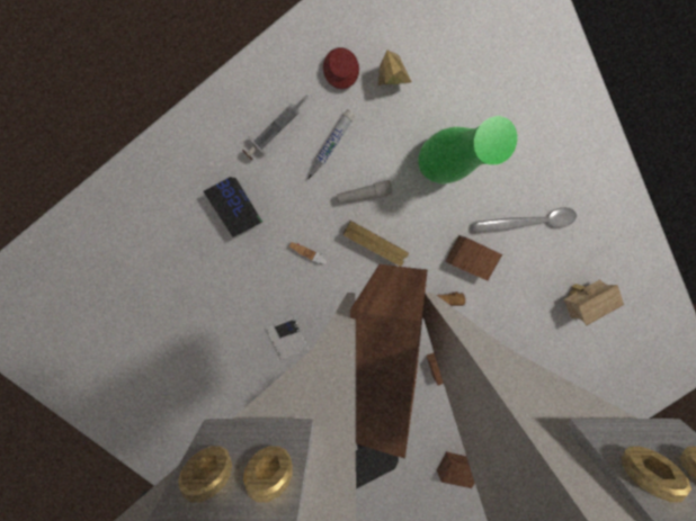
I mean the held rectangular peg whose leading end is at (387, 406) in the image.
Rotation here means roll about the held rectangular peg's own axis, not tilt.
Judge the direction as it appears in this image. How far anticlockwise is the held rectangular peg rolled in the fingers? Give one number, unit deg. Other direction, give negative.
-17.5
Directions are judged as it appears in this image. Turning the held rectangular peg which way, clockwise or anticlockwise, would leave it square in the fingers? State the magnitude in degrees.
17.5 deg anticlockwise
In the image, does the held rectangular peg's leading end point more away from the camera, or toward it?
Away
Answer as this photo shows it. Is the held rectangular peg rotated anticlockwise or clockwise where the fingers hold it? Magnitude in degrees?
17.5 deg clockwise
